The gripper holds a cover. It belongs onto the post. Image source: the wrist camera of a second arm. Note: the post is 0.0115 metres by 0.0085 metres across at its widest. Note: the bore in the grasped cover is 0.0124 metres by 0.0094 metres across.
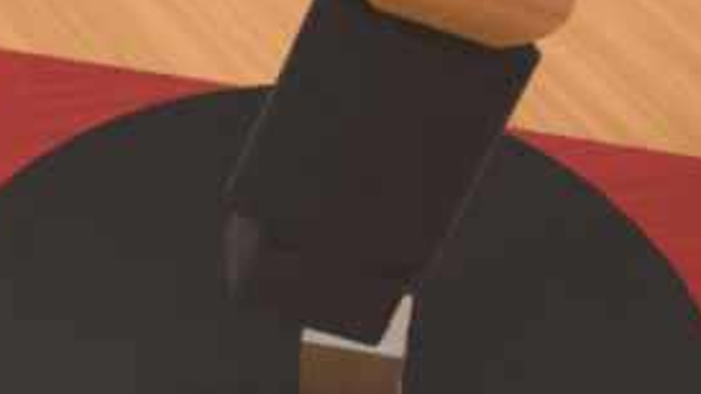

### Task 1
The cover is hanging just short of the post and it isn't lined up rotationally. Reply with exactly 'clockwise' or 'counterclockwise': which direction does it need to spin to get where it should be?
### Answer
clockwise

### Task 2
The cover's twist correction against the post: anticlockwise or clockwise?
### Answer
The twist correction is clockwise.

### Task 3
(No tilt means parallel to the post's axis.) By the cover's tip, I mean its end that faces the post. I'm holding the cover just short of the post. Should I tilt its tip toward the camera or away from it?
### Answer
Away from the camera.

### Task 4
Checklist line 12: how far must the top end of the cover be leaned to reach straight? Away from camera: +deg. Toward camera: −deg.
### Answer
-24°

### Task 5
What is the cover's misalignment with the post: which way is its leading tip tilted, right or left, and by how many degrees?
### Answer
Left, 19 degrees

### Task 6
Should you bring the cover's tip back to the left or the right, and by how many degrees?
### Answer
The right, 19°

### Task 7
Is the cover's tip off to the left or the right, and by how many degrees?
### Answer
The left, 19°

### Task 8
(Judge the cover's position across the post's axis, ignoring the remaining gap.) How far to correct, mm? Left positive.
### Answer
-6.7 mm

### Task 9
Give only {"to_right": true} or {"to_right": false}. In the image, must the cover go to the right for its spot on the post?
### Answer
{"to_right": true}

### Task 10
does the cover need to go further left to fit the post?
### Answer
no

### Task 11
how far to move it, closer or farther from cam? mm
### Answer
farther, 1.9 mm

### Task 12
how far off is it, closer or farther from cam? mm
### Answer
closer, 1.9 mm
